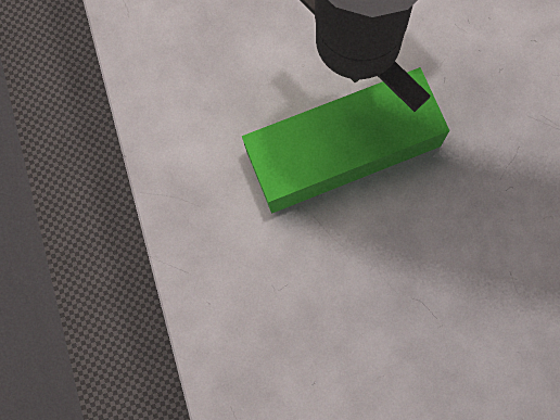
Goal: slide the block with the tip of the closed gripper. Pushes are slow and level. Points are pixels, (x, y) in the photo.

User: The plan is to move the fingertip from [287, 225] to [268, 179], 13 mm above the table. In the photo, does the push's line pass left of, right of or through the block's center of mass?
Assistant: Left of it

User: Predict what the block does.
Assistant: It slides, and turns clockwise by about 20° (seen from above).
